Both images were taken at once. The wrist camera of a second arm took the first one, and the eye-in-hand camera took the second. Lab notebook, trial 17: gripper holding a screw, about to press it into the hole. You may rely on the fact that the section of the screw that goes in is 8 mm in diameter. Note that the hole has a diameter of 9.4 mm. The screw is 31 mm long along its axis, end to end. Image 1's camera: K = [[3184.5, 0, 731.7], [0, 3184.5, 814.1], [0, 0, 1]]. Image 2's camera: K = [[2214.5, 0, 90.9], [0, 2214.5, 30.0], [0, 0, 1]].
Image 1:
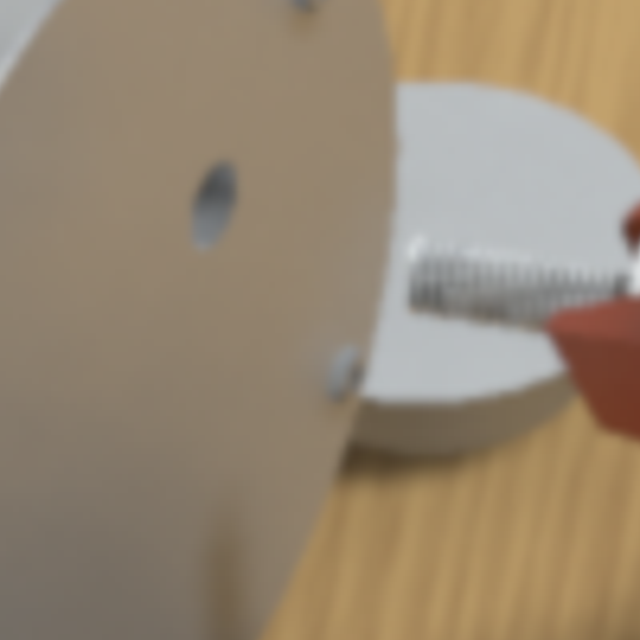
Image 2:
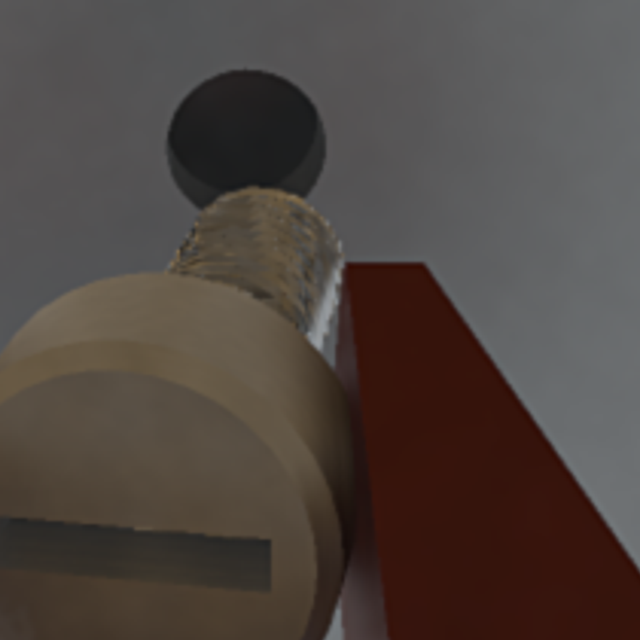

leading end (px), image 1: (413, 275)
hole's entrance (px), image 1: (214, 205)
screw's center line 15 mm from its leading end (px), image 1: (556, 298)
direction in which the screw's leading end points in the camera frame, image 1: [-0.98, -0.18, 0.11]
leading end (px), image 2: (265, 263)
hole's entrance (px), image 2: (246, 147)
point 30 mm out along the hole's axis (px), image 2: (278, 320)
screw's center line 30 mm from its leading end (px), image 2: (132, 534)
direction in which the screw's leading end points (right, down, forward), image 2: [0.23, -0.22, 0.95]
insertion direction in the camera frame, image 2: [0.02, -0.21, 0.98]
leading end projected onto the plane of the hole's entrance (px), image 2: (242, 139)
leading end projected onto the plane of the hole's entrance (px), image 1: (215, 207)

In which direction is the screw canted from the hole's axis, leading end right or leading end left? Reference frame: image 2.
right

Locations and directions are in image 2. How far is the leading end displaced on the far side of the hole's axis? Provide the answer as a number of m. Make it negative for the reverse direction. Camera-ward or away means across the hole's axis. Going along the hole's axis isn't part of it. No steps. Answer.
0.000
